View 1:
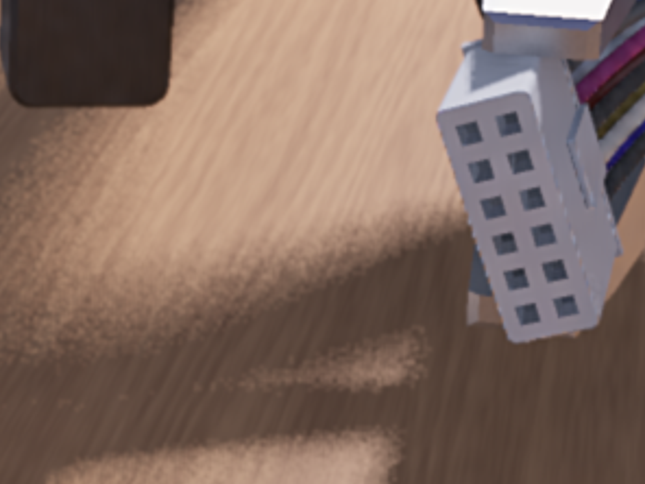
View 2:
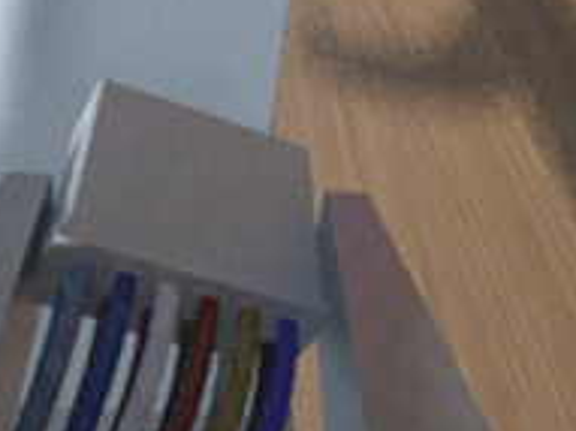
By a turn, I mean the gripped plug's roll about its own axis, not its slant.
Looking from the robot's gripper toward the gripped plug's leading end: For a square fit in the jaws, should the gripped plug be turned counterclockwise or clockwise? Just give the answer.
Counterclockwise

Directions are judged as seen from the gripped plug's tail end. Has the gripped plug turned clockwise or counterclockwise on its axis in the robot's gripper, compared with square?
Clockwise

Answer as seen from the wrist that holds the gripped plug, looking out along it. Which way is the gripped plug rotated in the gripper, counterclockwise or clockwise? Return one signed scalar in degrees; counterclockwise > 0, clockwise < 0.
-20

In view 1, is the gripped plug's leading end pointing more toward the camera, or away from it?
Toward
